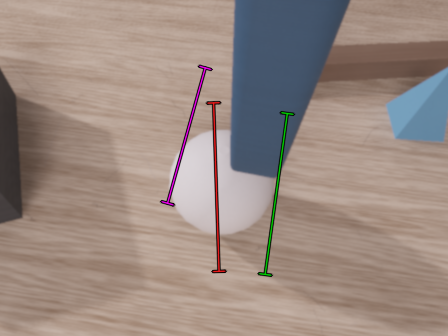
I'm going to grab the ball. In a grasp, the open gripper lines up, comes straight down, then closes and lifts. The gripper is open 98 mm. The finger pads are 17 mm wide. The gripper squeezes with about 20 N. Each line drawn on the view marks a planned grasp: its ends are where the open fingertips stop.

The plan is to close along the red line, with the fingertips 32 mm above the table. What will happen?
It's held firmly, and lifts cleanly.
